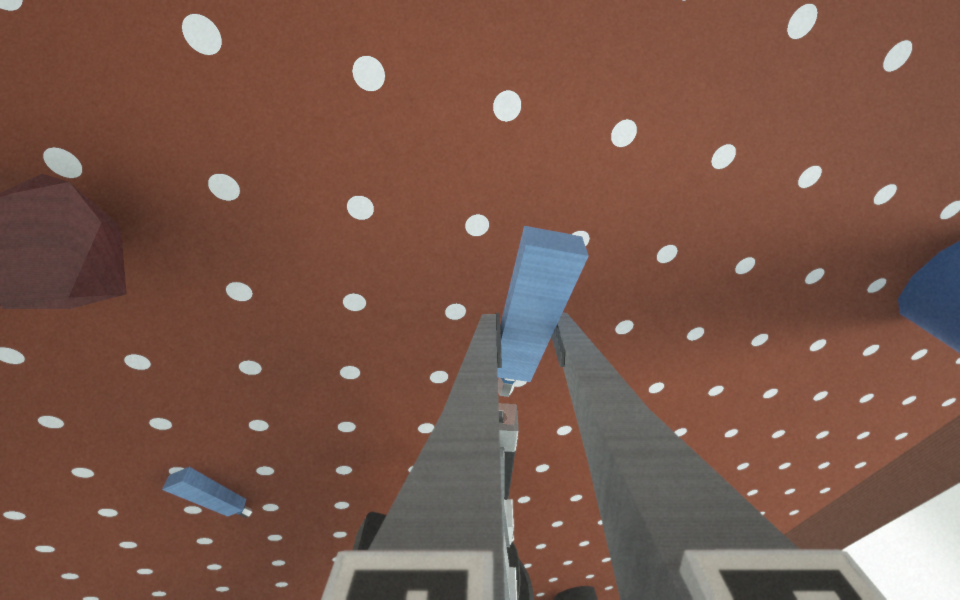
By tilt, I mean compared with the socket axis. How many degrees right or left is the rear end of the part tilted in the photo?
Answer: 8° right.

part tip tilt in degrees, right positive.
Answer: -8

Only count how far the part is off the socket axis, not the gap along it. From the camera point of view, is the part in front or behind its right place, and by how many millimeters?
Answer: In front, 10.4 mm

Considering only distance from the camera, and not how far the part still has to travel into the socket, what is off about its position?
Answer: It is too close to the camera

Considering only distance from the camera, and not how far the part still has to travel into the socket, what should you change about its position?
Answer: Move it farther from the camera

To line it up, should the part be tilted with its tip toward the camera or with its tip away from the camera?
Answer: Tilt it 8° with its tip toward the camera.

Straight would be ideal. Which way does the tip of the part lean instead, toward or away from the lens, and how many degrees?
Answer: Away from the lens, 8°
